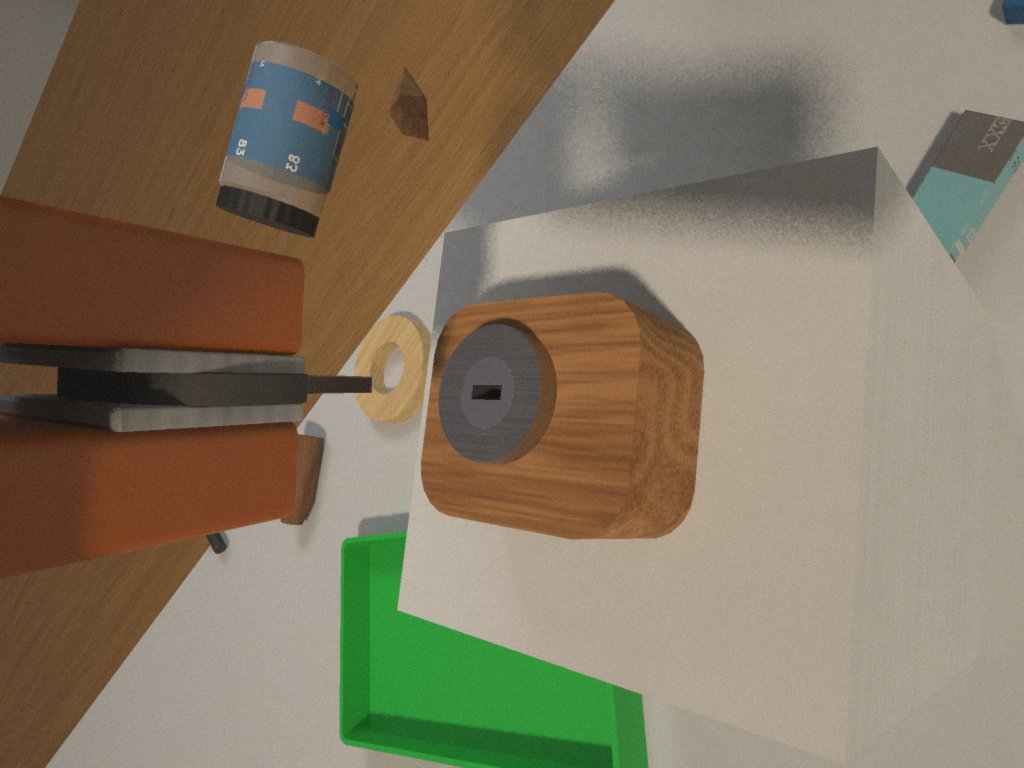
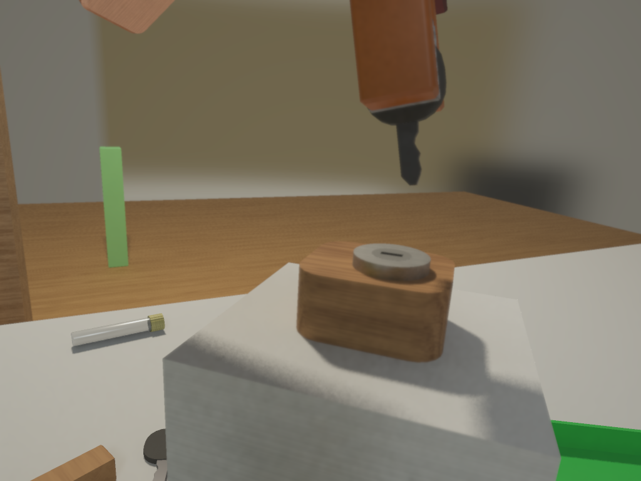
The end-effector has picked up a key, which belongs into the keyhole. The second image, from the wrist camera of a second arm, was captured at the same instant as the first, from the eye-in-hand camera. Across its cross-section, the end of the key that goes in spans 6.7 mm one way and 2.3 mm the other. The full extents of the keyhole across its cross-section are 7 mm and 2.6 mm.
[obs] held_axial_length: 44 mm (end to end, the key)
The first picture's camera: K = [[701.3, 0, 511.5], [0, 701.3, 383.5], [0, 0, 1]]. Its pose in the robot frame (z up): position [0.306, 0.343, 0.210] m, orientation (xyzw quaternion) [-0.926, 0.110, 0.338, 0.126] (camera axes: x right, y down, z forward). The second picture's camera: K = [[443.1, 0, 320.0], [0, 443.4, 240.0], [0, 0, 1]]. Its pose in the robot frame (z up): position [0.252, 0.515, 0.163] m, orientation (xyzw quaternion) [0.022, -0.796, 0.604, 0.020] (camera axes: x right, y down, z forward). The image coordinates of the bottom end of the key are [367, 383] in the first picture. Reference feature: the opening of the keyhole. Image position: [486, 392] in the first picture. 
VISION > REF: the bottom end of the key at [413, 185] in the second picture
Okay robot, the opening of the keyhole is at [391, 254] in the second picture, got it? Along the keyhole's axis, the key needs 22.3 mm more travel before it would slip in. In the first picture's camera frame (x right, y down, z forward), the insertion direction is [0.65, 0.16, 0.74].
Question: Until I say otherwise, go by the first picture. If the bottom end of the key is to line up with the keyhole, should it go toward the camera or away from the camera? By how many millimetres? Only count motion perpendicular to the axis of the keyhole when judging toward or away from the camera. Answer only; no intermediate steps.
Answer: Toward, 3.9 mm
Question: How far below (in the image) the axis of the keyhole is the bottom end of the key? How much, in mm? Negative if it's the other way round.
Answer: 2.6
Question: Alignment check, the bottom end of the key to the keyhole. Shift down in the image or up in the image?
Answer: Up
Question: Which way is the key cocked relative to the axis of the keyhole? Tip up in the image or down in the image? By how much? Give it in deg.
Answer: Up, 7°
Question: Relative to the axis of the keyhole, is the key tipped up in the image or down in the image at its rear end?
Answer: Down
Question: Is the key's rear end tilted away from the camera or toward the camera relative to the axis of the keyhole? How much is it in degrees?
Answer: Toward, 14°
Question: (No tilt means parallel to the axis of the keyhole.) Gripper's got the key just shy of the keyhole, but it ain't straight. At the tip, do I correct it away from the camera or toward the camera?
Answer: Toward
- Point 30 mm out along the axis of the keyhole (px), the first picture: [344, 361]
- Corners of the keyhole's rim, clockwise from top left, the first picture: [473, 384], [502, 385], [500, 400], [471, 399]
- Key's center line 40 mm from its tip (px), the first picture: [116, 383]
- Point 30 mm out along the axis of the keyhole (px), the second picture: [401, 159]
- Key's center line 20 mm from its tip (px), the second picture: [407, 119]
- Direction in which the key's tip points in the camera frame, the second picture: [0.11, 0.99, 0.06]
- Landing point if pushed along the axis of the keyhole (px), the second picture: [405, 254]
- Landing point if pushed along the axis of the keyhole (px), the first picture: [468, 403]
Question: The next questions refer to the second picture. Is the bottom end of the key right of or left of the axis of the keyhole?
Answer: Right
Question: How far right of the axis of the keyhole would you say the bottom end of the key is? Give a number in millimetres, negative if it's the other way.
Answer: 4.4
